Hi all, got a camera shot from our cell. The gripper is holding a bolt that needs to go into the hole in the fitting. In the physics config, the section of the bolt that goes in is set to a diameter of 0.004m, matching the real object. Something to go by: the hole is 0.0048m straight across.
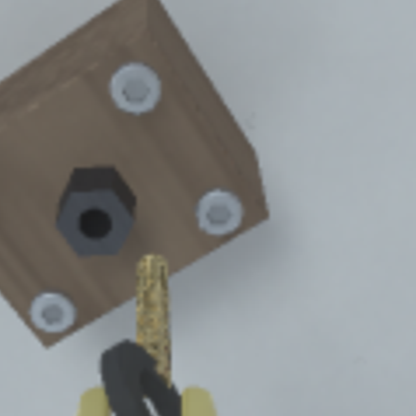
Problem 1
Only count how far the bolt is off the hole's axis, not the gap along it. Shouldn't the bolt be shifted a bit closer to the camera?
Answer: No
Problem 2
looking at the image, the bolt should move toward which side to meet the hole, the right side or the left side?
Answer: the left side
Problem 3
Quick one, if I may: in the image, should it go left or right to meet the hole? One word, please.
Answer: left
